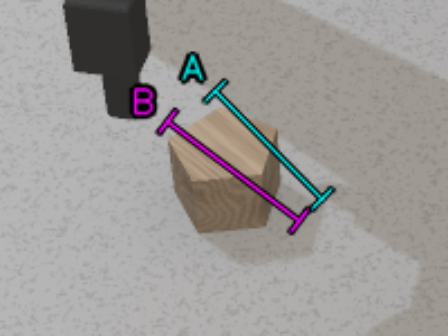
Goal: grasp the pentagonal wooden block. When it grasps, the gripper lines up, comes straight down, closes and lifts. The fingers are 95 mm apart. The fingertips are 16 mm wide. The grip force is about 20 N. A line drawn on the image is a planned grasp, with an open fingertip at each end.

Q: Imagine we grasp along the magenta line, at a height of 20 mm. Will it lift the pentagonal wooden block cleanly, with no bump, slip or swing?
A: Yes.
